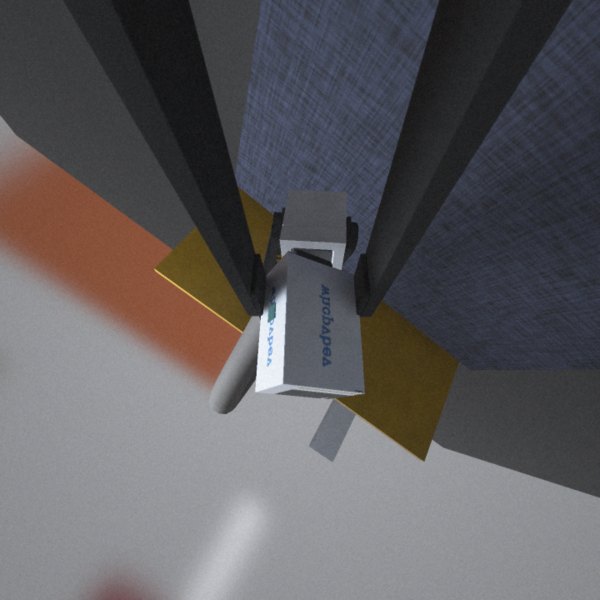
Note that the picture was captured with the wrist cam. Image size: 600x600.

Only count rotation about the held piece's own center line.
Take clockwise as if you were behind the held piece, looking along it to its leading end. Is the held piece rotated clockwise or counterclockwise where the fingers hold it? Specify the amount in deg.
32 degrees clockwise
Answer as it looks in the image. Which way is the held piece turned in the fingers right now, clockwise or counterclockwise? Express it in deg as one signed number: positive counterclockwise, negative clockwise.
-32
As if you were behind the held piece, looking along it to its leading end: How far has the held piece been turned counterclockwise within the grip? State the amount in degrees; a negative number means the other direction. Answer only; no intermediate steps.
-32
